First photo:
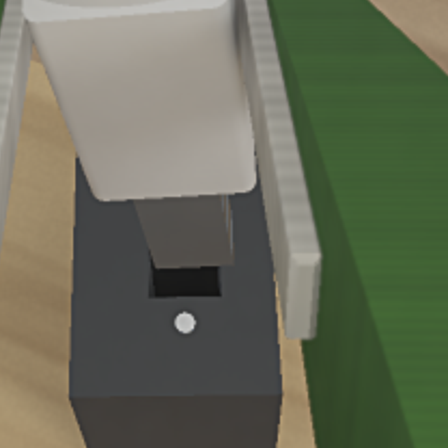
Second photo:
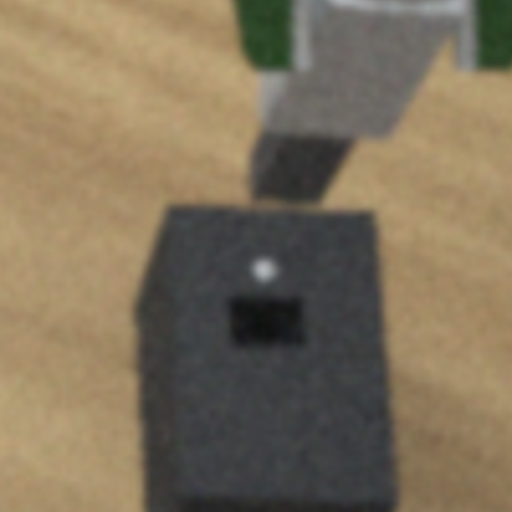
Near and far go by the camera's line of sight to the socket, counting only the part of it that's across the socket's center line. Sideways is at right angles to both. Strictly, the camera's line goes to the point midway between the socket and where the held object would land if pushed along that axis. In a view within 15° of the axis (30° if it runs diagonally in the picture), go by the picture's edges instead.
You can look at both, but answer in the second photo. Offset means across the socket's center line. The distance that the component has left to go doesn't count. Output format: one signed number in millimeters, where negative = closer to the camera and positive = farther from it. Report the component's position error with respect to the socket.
4.4
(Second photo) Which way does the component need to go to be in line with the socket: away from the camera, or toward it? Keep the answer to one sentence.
It needs to go toward the camera.
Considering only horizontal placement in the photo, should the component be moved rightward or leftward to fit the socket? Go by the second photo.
It should be moved rightward.
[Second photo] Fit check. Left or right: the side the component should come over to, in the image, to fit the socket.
Right
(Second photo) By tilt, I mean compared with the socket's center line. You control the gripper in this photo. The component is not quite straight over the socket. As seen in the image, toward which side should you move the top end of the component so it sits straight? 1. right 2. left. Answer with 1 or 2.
2
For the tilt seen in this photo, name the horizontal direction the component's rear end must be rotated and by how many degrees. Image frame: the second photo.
Left, 5°
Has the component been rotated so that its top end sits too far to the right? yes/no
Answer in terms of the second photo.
yes
